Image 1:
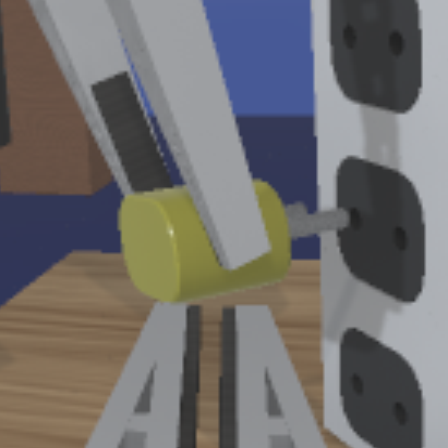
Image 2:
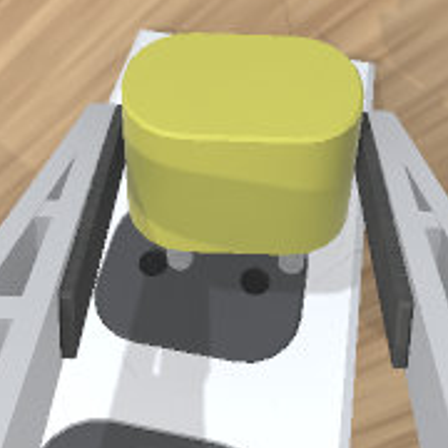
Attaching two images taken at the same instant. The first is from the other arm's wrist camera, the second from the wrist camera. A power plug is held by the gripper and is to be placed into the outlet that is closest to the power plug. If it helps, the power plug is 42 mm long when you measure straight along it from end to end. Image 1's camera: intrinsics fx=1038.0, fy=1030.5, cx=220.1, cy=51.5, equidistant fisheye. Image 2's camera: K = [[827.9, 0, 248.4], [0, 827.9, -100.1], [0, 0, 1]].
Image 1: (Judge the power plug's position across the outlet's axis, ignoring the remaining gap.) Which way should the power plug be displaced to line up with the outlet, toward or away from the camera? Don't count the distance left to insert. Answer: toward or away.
toward
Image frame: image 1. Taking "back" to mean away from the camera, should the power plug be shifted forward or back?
forward
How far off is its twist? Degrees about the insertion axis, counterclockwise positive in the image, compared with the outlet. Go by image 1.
+9
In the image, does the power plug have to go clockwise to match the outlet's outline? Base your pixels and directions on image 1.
Yes.
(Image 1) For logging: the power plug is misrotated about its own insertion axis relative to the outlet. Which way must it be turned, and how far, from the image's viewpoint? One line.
clockwise 9 degrees
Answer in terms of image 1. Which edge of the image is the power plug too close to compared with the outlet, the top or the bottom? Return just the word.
top
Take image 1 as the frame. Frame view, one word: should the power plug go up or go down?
down
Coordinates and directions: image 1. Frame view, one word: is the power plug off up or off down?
up
